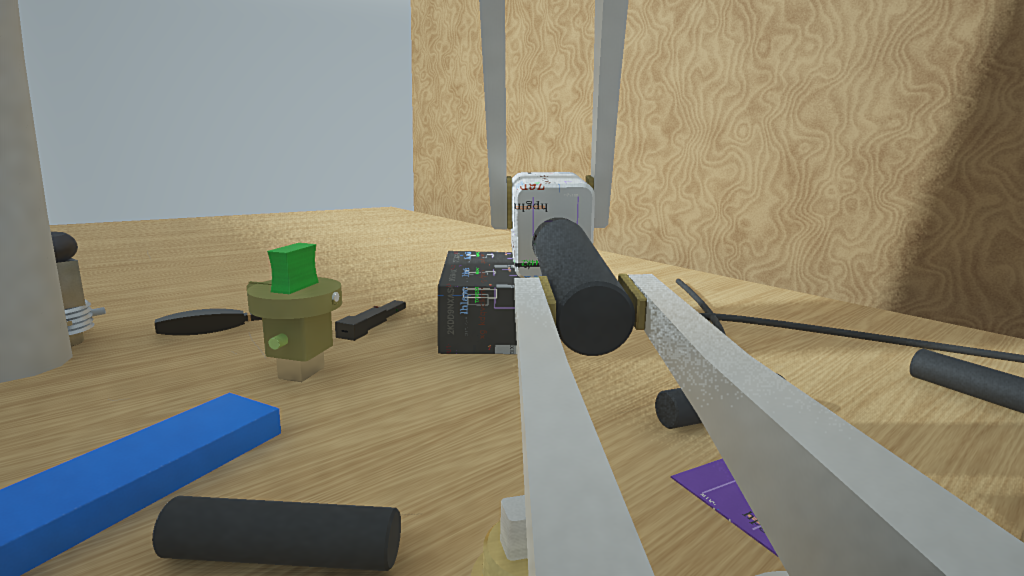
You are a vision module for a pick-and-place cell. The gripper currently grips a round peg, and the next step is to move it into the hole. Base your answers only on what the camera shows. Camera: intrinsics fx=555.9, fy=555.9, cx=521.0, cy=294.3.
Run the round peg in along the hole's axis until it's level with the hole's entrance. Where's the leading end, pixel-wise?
(557, 237)

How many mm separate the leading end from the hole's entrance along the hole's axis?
12 mm

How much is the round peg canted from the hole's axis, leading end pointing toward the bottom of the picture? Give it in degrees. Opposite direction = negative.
0.0

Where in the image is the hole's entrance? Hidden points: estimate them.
(557, 242)

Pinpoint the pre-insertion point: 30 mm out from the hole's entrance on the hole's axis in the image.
(567, 262)

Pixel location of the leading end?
(561, 244)

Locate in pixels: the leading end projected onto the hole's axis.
(561, 250)

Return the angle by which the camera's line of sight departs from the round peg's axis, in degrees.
15.2

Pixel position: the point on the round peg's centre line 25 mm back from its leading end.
(569, 262)

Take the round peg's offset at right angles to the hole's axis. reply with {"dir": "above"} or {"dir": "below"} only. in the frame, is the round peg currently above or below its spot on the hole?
{"dir": "above"}

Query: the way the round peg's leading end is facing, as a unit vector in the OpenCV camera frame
[-0.04, -0.32, 0.95]

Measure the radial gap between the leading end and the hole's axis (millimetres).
2
